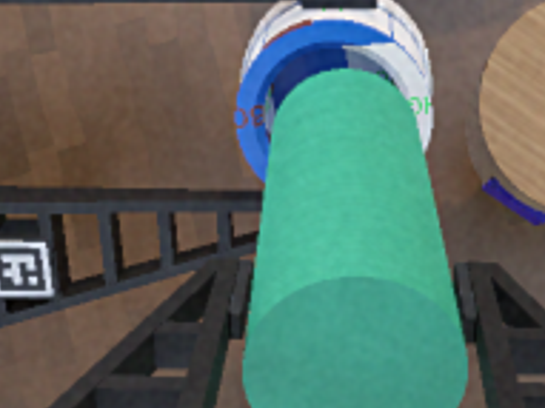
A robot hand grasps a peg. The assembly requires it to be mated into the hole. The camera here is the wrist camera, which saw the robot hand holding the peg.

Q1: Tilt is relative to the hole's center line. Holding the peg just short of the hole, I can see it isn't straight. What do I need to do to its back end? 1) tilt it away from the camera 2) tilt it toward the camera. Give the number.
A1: 2
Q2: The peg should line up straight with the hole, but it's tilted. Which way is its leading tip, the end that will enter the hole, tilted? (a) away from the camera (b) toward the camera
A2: b
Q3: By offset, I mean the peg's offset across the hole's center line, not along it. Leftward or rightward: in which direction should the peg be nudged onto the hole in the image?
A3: Leftward
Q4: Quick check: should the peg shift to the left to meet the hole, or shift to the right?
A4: It should shift to the left.
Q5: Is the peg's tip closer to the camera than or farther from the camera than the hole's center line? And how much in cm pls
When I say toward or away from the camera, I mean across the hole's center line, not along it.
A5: 0.06 cm farther
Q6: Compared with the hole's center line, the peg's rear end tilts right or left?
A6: Right
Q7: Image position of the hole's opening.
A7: [333, 120]
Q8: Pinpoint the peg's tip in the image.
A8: [345, 140]
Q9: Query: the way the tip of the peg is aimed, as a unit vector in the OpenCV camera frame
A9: [-0.01, -0.47, 0.88]
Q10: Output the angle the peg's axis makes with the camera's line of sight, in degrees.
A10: 22
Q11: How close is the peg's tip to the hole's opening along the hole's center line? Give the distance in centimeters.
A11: 1.10 cm
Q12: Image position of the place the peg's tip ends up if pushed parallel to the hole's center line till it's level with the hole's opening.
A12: [346, 123]
